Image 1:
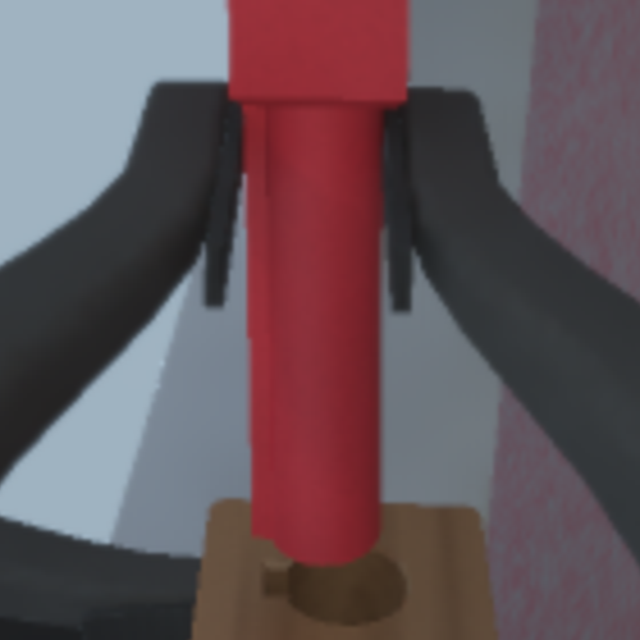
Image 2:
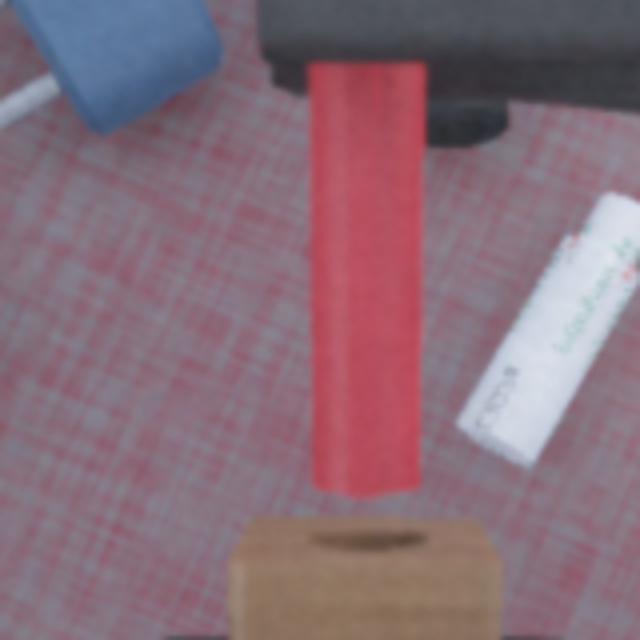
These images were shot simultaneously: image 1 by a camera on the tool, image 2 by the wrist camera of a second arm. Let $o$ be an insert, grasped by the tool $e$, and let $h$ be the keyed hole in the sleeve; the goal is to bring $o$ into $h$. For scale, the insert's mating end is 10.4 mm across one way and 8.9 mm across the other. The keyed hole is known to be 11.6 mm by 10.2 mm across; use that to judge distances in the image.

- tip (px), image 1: (325, 530)
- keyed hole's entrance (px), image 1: (345, 580)
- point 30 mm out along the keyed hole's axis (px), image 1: (361, 251)
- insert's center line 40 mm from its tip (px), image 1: (323, 69)
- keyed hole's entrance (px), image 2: (365, 537)
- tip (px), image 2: (365, 485)
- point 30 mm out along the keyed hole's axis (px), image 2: (367, 173)
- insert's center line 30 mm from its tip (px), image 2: (366, 106)
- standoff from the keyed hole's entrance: 4.8 mm
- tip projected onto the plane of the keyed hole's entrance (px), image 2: (365, 541)
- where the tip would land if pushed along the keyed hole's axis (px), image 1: (323, 579)

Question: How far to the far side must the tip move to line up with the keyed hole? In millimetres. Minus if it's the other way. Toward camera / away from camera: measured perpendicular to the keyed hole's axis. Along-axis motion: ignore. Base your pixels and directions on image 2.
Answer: 1.8

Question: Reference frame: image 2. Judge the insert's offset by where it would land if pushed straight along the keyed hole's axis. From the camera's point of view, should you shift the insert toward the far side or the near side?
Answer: The far side

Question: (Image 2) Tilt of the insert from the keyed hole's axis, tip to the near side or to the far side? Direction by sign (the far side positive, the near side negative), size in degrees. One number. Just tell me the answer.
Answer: 2

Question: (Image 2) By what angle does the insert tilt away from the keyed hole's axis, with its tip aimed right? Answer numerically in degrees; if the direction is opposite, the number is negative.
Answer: 0

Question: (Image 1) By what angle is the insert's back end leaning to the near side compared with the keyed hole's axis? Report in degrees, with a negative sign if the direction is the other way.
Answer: 0
